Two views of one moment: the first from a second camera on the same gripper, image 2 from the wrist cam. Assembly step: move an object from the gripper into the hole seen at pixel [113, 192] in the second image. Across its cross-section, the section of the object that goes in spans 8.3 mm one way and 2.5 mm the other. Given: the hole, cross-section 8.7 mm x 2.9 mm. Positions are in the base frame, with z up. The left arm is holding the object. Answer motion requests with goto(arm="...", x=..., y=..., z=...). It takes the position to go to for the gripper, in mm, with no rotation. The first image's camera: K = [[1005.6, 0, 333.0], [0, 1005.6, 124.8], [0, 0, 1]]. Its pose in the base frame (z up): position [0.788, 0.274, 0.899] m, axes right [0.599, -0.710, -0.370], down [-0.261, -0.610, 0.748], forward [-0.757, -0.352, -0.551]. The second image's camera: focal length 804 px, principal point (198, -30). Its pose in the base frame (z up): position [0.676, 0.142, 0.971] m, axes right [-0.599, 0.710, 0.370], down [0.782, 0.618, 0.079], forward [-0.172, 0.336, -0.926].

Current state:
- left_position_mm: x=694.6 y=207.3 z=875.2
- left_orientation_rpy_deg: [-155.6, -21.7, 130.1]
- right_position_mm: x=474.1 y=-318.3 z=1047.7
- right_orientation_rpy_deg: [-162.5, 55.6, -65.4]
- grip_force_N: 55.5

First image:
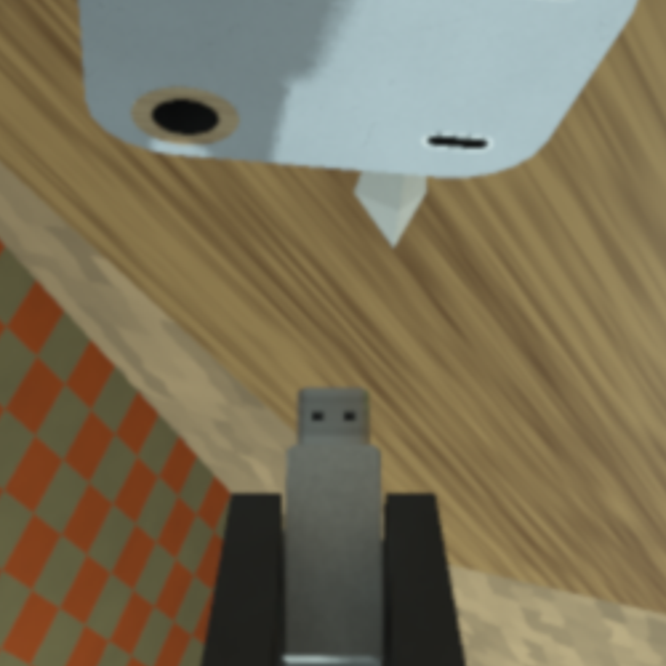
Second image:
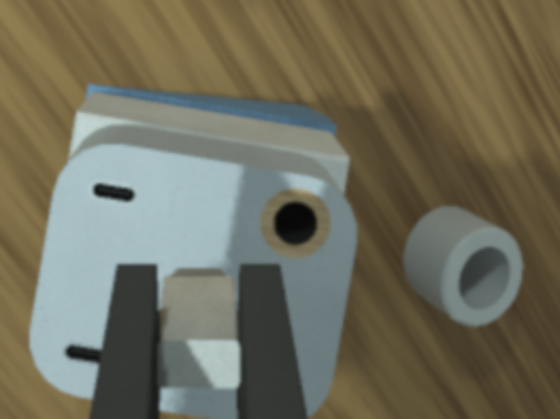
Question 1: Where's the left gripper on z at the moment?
875.2
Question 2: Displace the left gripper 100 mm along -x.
goto(arm="left", x=594.6, y=207.3, z=875.2)
